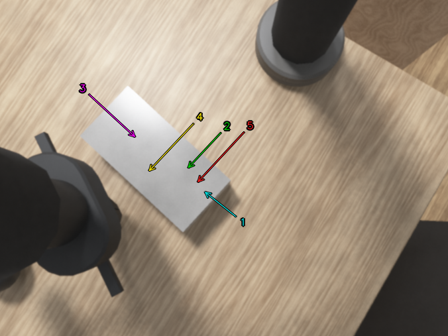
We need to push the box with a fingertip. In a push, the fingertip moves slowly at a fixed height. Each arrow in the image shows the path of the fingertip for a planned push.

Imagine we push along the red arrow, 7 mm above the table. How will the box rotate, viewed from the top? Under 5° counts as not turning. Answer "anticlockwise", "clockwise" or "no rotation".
clockwise
